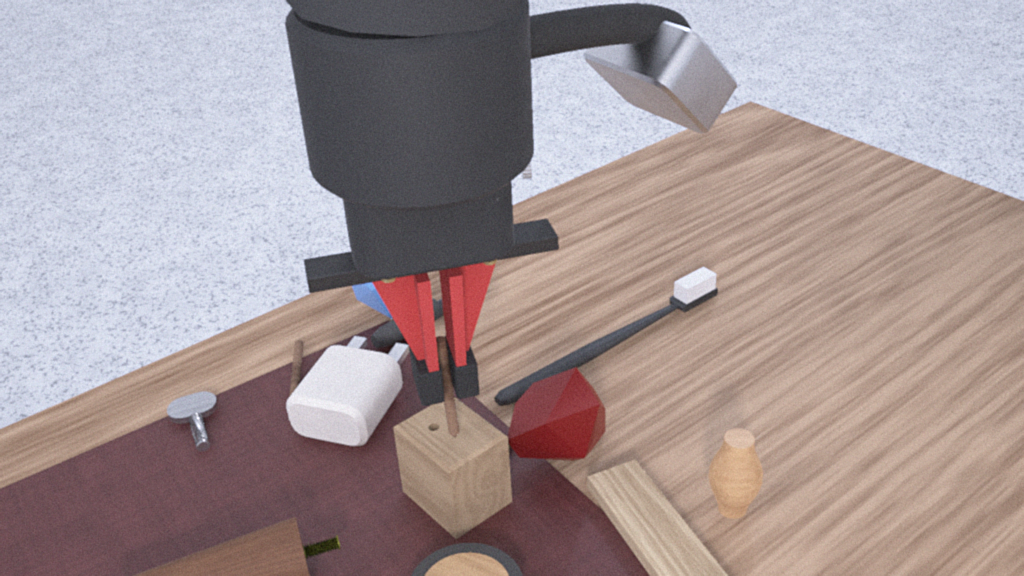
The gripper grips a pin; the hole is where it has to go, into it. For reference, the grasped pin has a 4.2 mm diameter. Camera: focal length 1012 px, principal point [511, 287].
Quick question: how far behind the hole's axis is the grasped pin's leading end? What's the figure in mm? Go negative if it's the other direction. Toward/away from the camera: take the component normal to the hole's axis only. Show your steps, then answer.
Tip at [454, 436], hole at [433, 427]
Gap along the axis ≈ 0.2 mm
Pushed straight in, it lands at [454, 436]
Its miss has a component of 12.4 px toward the viewer
Scale that way ≈ 1.71 px/mm
Offset = 12.4 / 1.71 = 7.3 mm
Answer: -7.3
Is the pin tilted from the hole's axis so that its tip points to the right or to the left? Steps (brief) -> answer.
Tip at [454, 436]
30 mm back along its center line: [445, 376]
If it were straight, that would be at [448, 376]
The difference has a component of 2.9 px to the left
At about 2.7 px/mm, that's 2.9 / 2.7 = 1.1 mm
Its back end leans asin(1.1 / 30) = 2° that way, so its tip points to the right
Answer: right
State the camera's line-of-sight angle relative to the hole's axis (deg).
49°
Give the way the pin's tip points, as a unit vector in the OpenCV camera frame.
[0.08, 0.82, 0.56]
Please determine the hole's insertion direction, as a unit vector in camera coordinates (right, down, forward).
[0.05, 0.83, 0.56]
